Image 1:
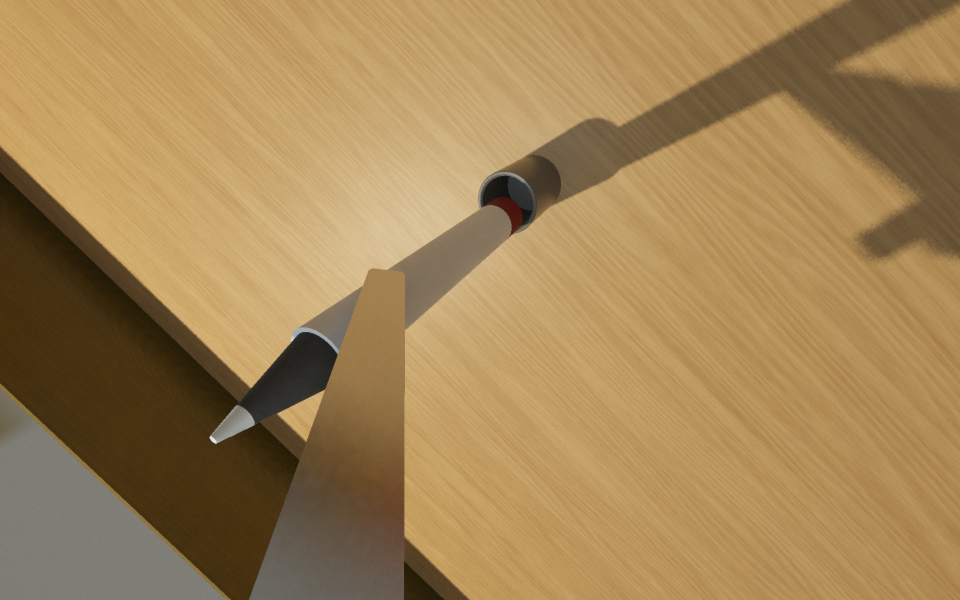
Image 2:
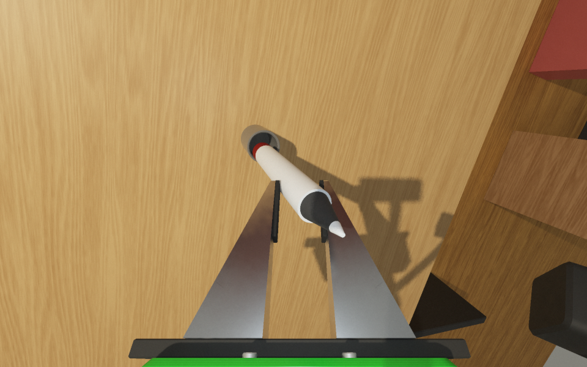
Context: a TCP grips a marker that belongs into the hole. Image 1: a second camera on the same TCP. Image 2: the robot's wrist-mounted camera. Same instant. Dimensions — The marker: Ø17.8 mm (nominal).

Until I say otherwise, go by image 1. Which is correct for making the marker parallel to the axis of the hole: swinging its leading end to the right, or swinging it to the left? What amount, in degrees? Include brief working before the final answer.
Leading end at (505,215)
50 mm back along its center line: (453,255)
If it were straight, that would be at (453,254)
The difference has a component of 0.2 px to the left
At about 2.39 px/mm, that's 0.2 / 2.39 = 0.1 mm
Its tail end leans asin(0.1 / 50) = 0° that way
Final answer: 0°

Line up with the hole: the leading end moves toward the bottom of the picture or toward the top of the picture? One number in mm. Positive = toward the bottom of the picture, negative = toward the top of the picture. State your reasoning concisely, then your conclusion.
Leading end at (505,215), hole at (506,203)
Gap along the axis ≈ 4.7 mm
Pushed straight in, it lands at (509,212)
Its miss has a component of 8.2 px toward the bottom of the picture
Scale that way ≈ 2.04 px/mm
Offset = 8.2 / 2.04 = 4.0 mm
Final answer: -4.0

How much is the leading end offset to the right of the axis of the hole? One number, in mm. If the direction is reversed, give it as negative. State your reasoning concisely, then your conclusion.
Leading end at (505,215), hole at (506,203)
Gap along the axis ≈ 4.7 mm
Pushed straight in, it lands at (509,212)
Its miss has a component of 3.3 px to the right
Scale that way ≈ 1.95 px/mm
Offset = 3.3 / 1.95 = 1.7 mm
Final answer: +1.7
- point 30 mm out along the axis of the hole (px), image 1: (478,223)
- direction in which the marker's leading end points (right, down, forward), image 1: [0.42, -0.46, 0.79]
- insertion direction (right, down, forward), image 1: [0.42, -0.45, 0.79]
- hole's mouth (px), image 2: (264,147)
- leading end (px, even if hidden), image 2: (262,152)
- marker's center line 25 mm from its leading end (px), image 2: (269,158)
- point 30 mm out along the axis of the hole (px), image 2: (272,154)
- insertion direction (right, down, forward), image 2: [-0.35, -0.33, 0.88]
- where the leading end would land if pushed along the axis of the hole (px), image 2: (261,150)

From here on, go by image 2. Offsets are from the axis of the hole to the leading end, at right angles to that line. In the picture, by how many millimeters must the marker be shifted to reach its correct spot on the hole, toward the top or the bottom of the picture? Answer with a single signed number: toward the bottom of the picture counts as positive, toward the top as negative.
-3.3 mm

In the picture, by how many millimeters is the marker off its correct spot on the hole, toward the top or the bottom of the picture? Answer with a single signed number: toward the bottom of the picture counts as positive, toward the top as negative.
+3.3 mm
